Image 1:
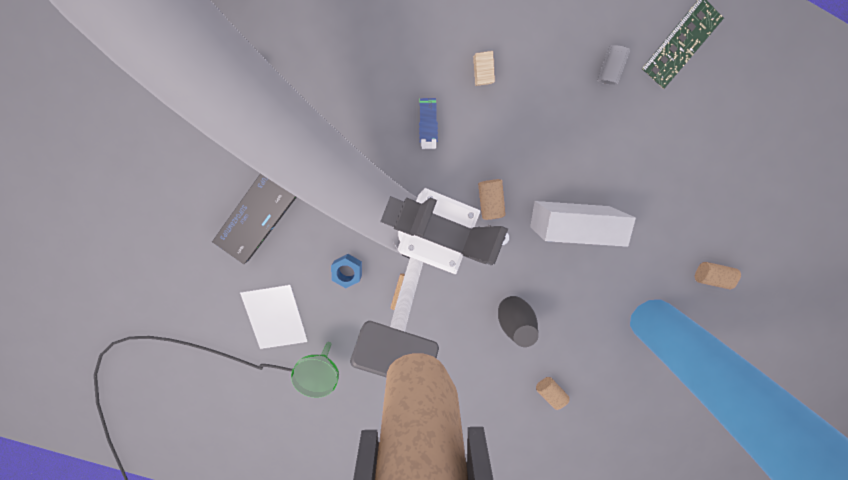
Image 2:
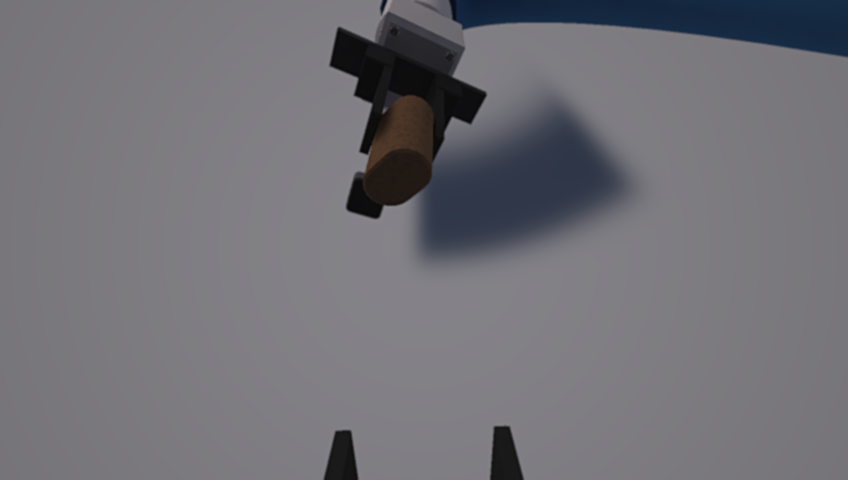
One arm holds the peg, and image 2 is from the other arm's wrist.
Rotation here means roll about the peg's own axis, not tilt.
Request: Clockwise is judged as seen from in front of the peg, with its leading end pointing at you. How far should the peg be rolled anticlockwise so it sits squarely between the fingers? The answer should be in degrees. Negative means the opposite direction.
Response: 23
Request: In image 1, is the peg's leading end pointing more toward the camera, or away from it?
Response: away
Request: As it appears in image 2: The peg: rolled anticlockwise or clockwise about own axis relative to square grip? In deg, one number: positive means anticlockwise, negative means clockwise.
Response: -23
